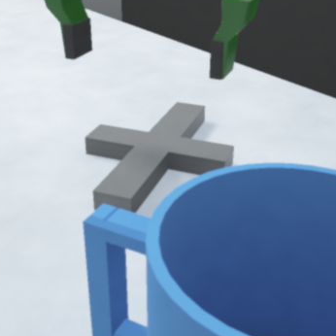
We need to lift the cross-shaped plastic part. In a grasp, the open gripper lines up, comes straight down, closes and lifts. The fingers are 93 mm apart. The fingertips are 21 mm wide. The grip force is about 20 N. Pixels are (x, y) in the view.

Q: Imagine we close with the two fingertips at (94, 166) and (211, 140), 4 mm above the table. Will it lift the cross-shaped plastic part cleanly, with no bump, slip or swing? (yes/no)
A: yes
